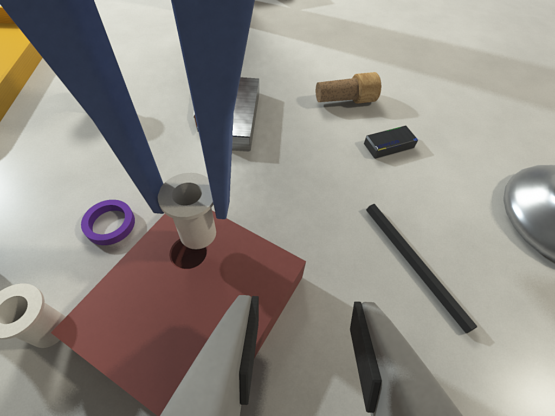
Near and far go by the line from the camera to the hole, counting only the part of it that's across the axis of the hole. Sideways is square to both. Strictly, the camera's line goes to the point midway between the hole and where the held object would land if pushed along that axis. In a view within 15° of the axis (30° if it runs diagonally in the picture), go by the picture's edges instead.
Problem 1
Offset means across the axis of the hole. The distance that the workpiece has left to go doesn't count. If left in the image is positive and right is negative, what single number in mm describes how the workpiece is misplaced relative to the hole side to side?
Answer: -6.7 mm
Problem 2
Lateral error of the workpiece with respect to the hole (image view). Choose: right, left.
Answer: Right
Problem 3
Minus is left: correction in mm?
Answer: -6.7 mm
